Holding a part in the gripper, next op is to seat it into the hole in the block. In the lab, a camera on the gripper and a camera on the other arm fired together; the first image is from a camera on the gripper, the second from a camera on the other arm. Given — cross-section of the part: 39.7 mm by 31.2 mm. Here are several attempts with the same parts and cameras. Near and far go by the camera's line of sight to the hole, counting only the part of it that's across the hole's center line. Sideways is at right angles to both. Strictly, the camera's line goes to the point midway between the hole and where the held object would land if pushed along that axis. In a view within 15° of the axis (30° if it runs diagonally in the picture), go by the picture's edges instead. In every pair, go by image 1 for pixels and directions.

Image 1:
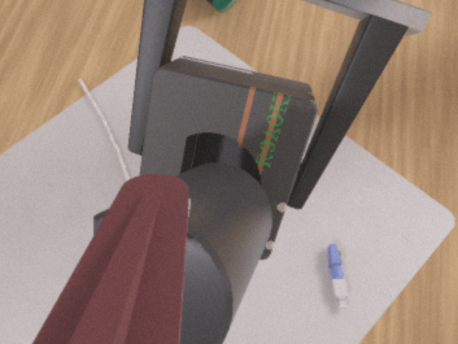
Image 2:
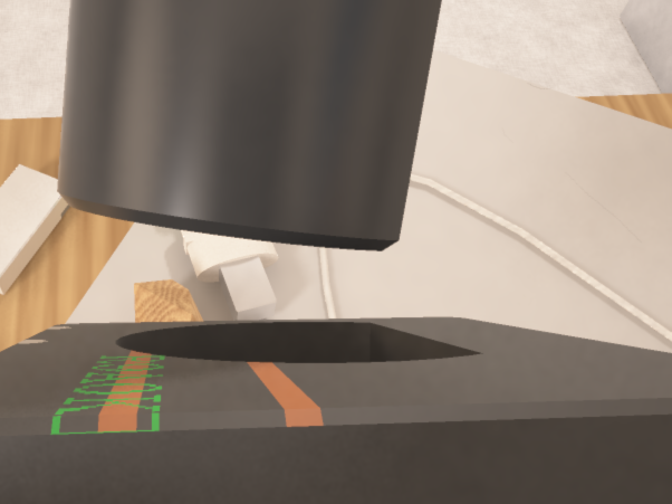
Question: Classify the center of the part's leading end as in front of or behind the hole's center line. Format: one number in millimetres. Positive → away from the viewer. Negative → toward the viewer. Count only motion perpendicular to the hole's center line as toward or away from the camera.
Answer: 5.6
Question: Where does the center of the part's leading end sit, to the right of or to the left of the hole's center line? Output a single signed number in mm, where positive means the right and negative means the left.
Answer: 7.2
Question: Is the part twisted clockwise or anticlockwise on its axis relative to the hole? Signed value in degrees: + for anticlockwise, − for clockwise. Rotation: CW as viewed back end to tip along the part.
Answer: 8
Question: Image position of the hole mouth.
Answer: [208, 187]
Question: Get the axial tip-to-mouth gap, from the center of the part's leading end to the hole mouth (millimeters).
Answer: 12.2

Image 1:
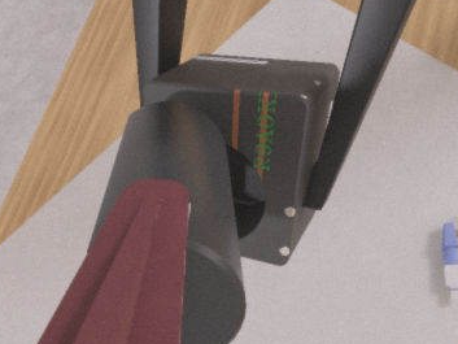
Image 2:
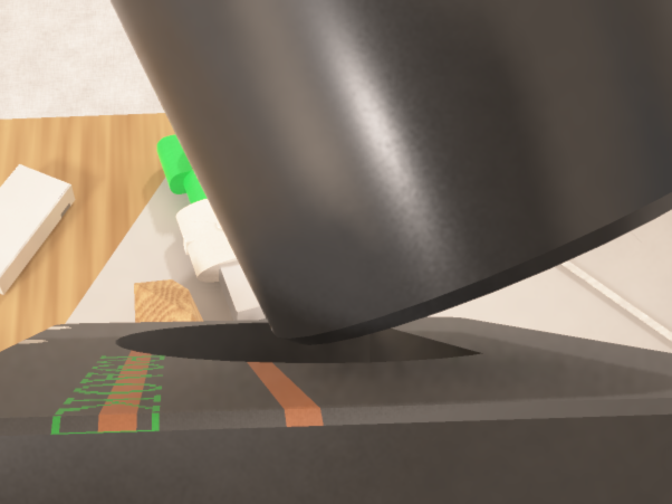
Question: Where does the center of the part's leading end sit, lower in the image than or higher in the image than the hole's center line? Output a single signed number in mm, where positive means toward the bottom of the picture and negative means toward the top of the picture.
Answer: -19.3
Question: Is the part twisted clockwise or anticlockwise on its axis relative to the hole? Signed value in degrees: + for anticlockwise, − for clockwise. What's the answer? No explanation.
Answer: 2
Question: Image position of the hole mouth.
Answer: [213, 194]
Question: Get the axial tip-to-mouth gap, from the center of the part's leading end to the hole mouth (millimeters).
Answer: 9.1
